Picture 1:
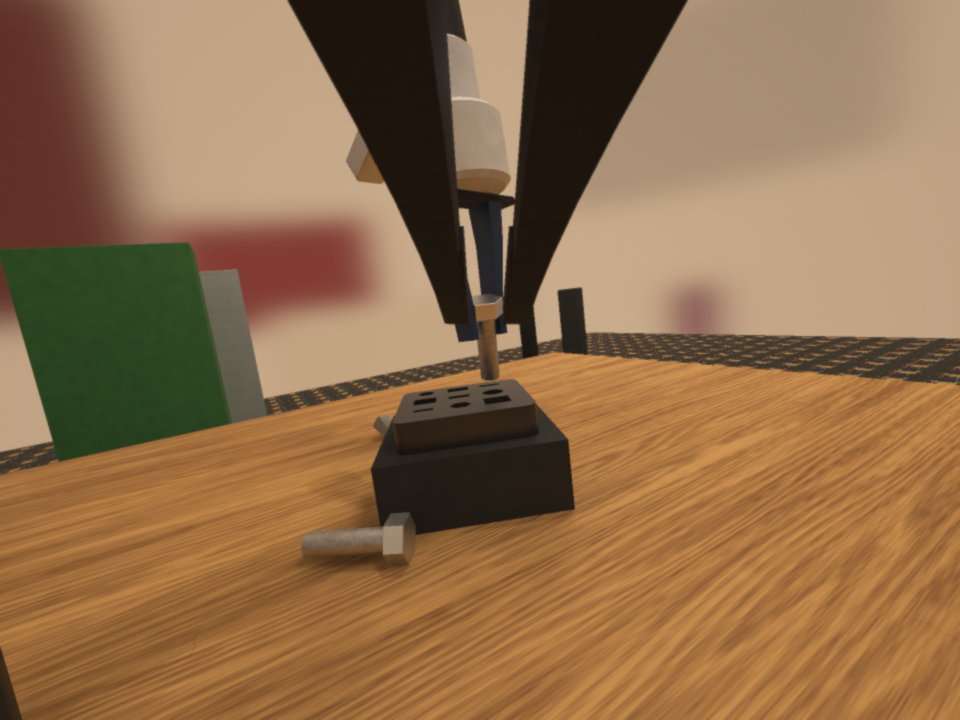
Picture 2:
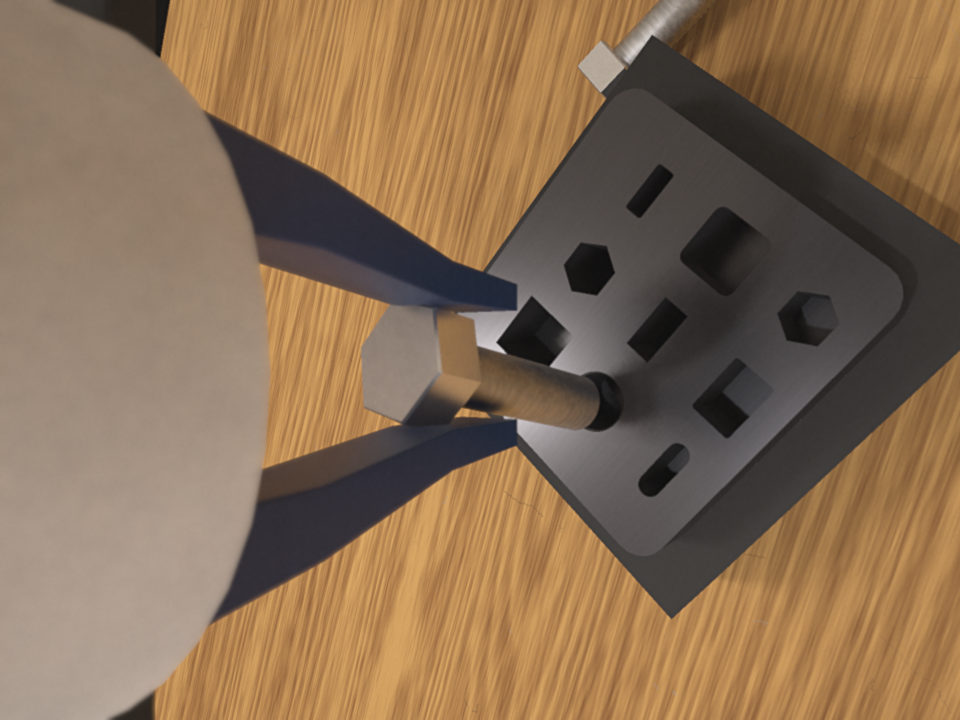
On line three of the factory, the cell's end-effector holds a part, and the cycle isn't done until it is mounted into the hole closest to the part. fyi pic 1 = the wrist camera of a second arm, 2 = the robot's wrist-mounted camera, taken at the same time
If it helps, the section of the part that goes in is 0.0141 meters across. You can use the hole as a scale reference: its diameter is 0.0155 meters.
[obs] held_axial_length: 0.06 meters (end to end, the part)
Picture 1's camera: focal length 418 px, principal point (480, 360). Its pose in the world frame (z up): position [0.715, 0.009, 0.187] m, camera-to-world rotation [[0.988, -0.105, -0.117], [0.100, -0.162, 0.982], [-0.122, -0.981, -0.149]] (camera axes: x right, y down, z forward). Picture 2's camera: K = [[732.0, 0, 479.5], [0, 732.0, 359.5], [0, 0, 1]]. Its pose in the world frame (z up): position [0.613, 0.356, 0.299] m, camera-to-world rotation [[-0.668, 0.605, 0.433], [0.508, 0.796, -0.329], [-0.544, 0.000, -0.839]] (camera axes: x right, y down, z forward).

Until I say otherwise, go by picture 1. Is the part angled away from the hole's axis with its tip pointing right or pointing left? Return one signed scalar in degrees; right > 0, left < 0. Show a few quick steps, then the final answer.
Tip at (490, 376)
50 mm back along its center line: (484, 312)
If it were straight, that would be at (482, 309)
The difference has a component of 1.5 px right
At about 1.4 px/mm, that's 1.5 / 1.4 = 1.1 mm
Its back end leans asin(1.1 / 50) = 1° that way, so its tip points left
So: -1
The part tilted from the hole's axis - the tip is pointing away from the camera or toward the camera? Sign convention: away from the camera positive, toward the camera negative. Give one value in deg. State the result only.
+16
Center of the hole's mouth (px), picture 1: (492, 391)
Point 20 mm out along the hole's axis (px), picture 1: (489, 365)
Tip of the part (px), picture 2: (576, 403)
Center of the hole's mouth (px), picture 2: (595, 401)
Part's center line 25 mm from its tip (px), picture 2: (512, 387)
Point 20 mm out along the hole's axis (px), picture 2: (561, 405)
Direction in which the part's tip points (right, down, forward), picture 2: [0.69, 0.19, 0.70]
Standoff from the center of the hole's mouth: 12.1 mm
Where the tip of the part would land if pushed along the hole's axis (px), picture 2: (596, 400)
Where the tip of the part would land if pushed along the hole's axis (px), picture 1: (492, 391)
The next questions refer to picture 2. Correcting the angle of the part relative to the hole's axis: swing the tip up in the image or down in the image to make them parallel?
Up
